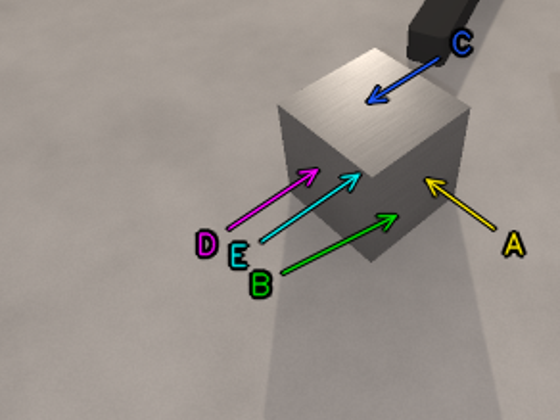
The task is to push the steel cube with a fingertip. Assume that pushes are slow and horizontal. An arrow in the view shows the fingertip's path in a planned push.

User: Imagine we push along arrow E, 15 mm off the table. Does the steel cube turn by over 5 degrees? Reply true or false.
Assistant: false
